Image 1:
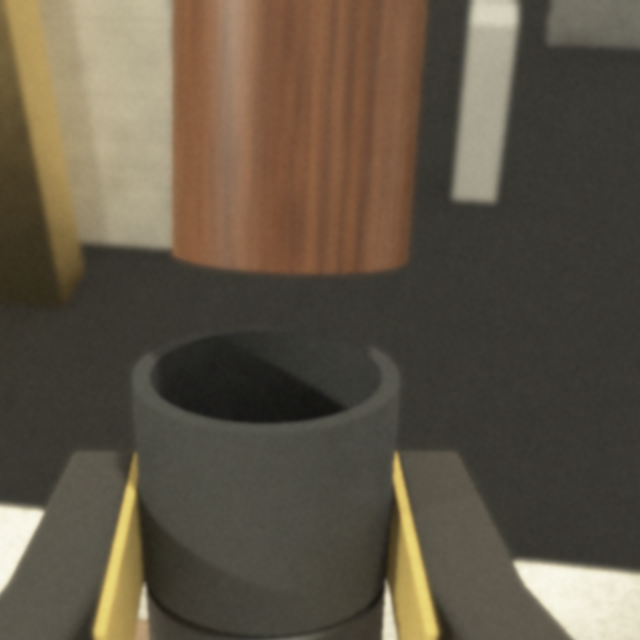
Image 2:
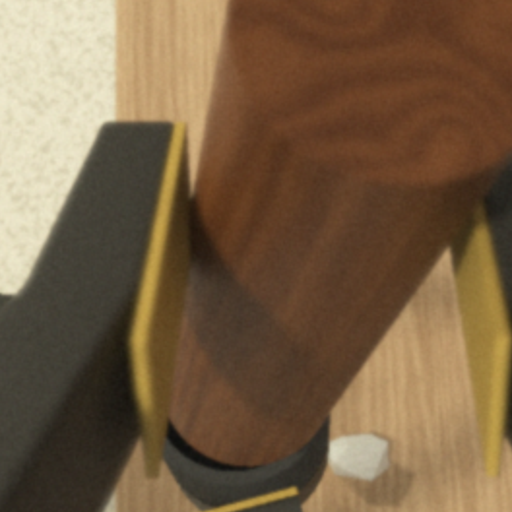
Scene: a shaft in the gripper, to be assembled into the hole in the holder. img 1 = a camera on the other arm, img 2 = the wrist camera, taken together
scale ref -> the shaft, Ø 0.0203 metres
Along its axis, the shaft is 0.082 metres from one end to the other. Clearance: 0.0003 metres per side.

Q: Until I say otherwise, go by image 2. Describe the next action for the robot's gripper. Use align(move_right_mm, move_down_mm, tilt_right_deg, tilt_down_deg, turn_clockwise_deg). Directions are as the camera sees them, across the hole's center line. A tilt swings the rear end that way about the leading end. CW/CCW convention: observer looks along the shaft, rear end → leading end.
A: align(-2.1, -1.5, -9, 1, 0)
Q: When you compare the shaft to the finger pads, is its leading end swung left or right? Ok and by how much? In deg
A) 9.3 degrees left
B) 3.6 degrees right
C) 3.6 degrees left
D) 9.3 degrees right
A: A
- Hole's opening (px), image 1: (265, 373)
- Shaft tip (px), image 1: (289, 254)
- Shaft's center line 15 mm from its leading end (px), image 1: (296, 68)
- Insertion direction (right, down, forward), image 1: [0.00, 0.87, 0.49]
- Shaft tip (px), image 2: (247, 378)
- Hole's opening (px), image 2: (234, 387)
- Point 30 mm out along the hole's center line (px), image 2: (216, 316)
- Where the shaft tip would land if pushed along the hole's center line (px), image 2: (251, 399)
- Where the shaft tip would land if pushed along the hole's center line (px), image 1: (288, 365)
